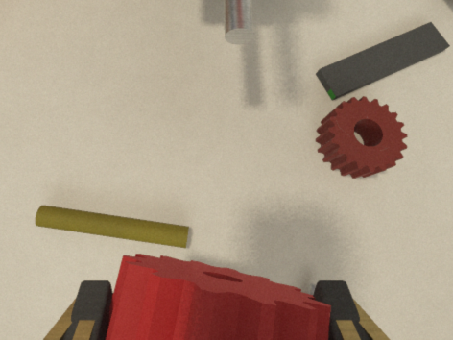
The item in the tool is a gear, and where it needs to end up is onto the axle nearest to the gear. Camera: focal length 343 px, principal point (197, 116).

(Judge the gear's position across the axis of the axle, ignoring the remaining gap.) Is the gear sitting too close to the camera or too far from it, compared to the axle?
Too close
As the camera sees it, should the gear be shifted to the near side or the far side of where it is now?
the far side
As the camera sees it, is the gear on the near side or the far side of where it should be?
the near side
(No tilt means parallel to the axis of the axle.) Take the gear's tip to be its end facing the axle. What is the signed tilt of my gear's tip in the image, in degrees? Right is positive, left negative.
12°
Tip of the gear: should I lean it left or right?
Left.
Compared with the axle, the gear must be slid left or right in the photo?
Right
